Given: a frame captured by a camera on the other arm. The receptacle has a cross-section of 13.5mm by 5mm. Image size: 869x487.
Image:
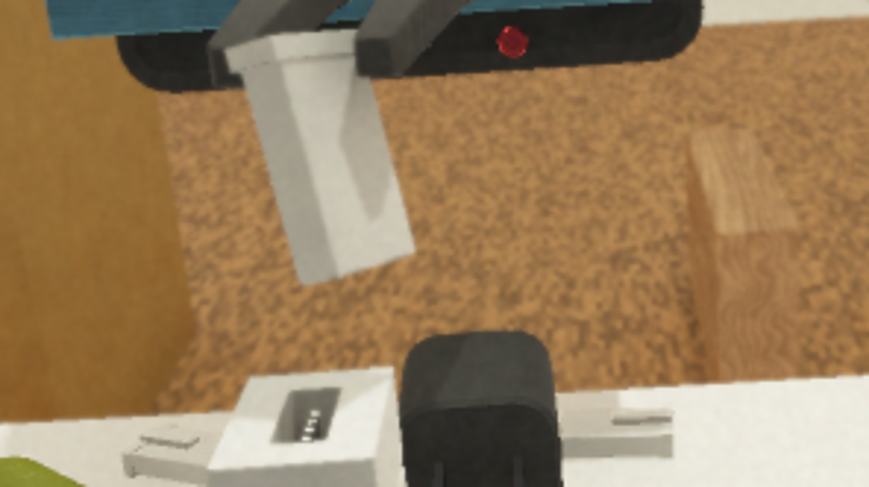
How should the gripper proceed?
Tilt the held plug's tail end 8° to the right and 13° toward the viewer, pivoting on its tip. Twist it 27° anticlockwise, as seen from its tail end. Move the held plug 6.3 mm to the left and 3.9 mm toward the viewer. Then slide it straight in.
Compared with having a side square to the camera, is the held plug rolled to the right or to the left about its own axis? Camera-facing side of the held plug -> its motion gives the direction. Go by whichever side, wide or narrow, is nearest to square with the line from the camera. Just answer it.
left
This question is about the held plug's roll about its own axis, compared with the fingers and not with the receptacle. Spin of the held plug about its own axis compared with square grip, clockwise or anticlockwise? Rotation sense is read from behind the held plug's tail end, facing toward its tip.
clockwise
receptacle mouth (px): (307, 414)
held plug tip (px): (360, 269)
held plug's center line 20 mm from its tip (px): (300, 49)
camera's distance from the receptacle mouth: 14.0 cm
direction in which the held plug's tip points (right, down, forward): [0.24, 0.96, 0.16]
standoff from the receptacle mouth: 11.8 mm
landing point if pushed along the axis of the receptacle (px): (374, 391)
